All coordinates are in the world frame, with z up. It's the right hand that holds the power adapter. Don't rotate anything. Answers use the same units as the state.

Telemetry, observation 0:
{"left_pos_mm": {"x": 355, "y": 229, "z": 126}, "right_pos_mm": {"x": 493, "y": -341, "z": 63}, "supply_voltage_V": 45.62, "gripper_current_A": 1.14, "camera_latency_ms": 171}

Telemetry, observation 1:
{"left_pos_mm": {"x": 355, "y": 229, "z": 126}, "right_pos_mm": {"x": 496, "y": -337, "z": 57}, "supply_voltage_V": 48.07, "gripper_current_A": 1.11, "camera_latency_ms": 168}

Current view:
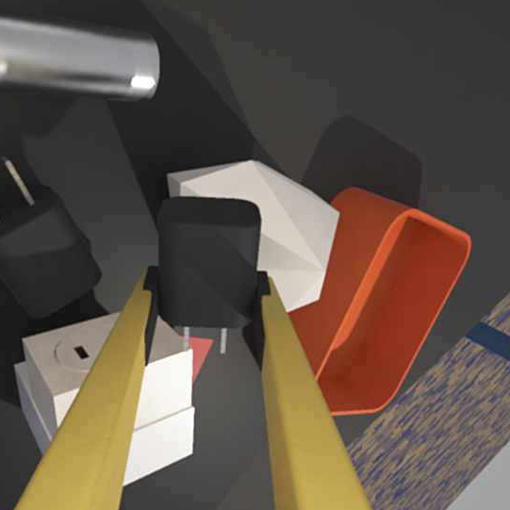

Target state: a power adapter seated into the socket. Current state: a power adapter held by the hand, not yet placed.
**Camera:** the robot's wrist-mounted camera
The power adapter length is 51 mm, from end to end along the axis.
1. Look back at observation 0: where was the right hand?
{"x": 493, "y": -341, "z": 63}

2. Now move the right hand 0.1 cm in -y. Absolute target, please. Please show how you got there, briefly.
Now at {"x": 496, "y": -337, "z": 57}
Move by {"x": 0, "y": -1, "z": 0}
x: 496 + 0 = 496
y: -337 - 1 = -338
z: 57 + 0 = 57
Answer: {"x": 496, "y": -338, "z": 57}
